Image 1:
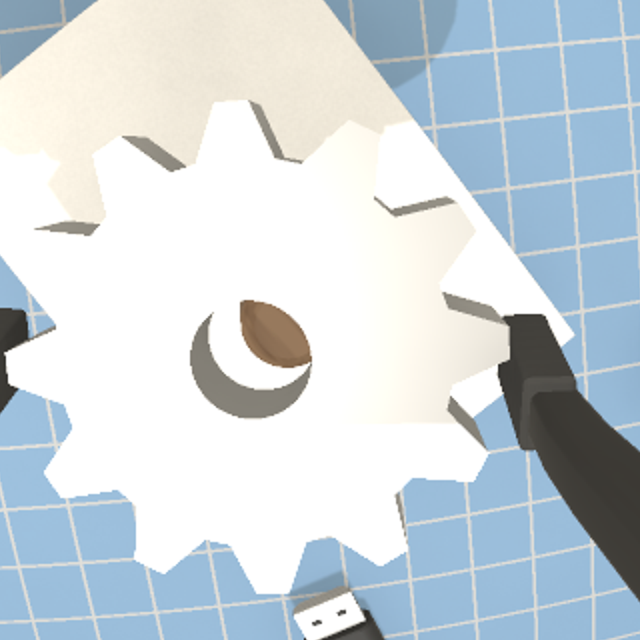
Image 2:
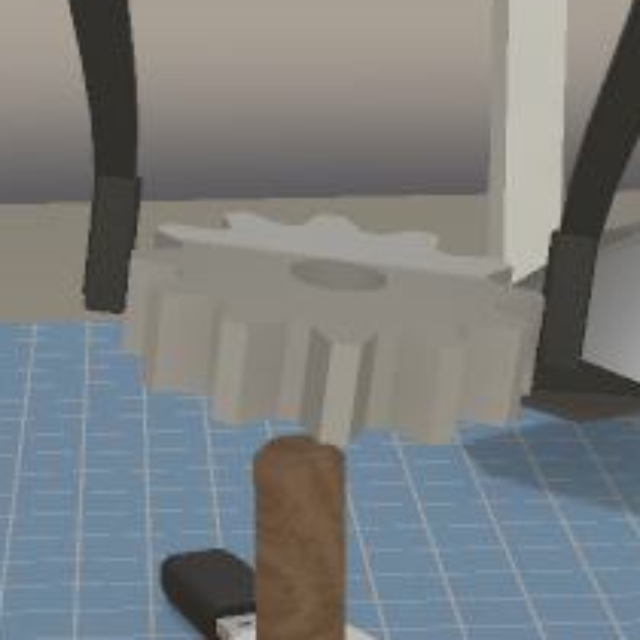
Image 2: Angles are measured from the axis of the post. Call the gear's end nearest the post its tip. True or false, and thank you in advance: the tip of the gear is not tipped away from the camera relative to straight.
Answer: False

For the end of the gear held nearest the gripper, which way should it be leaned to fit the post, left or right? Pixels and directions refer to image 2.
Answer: left

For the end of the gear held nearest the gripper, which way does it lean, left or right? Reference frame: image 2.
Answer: right

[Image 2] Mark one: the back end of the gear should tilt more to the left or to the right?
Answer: left

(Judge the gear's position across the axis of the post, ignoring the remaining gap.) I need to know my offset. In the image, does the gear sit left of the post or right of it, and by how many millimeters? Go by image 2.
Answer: Right of it, 4 mm

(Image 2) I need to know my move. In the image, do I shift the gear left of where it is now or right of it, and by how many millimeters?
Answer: Left of it, 4 mm

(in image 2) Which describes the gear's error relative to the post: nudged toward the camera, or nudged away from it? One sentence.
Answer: It's nudged toward the camera.
